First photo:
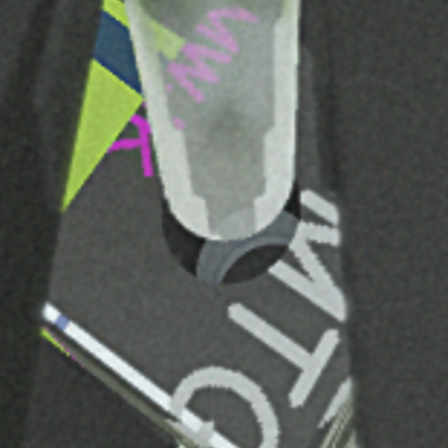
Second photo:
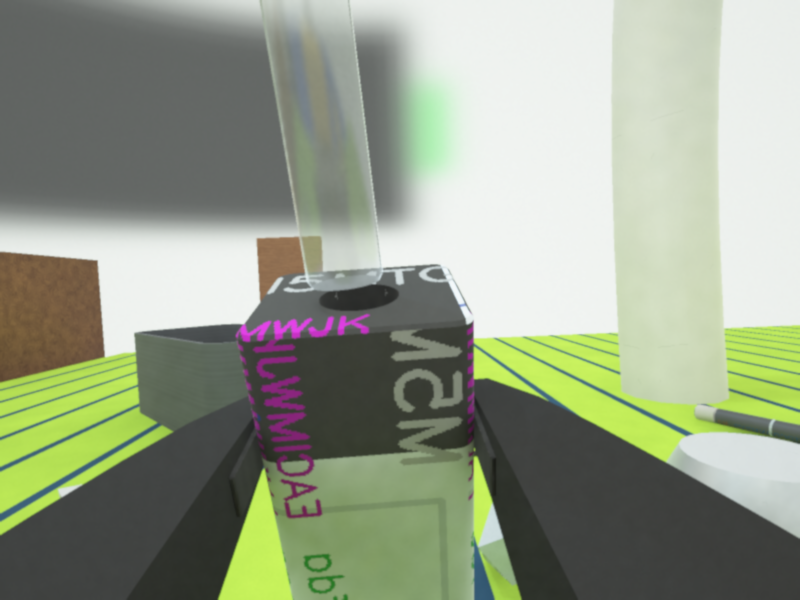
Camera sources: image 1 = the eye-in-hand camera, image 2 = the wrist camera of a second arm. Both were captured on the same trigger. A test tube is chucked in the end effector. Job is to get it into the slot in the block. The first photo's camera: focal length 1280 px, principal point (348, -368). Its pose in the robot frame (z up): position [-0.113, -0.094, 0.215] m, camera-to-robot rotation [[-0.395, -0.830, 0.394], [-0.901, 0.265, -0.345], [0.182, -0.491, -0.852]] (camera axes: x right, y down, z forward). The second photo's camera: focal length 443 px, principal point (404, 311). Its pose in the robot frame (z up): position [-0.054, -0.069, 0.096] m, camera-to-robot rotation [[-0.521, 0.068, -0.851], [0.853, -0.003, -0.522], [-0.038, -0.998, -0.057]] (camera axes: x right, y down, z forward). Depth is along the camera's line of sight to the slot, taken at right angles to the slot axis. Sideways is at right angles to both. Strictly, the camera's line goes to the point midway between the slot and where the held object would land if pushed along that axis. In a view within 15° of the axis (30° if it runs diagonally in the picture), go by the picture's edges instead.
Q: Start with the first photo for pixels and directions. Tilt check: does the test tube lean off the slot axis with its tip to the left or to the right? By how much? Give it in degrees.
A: Left, 5.2°
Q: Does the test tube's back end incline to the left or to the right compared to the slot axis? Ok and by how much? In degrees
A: Right, 5.2°
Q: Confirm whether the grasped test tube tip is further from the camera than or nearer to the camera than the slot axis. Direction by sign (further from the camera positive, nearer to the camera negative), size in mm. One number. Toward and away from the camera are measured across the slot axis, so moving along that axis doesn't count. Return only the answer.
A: 2
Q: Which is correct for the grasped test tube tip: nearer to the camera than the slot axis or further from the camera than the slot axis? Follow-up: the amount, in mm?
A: Further, 2 mm
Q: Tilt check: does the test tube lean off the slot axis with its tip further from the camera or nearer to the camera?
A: Further
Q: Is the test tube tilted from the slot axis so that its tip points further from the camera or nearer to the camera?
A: Further
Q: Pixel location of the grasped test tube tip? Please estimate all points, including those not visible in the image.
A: (228, 174)
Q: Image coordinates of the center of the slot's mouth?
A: (231, 208)
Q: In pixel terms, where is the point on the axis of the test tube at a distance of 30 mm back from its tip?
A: (216, 31)
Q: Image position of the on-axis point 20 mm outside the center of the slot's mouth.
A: (194, 121)
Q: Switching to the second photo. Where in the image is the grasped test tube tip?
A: (346, 282)
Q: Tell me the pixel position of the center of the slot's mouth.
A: (359, 296)
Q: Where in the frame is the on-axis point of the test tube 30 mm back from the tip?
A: (313, 53)
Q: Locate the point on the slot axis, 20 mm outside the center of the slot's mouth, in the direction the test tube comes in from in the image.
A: (345, 155)
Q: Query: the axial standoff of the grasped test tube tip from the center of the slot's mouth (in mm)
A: 3 mm
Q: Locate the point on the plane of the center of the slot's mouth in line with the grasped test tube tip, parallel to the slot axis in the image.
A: (348, 299)
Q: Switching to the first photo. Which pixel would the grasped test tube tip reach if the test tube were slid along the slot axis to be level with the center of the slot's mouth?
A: (232, 185)
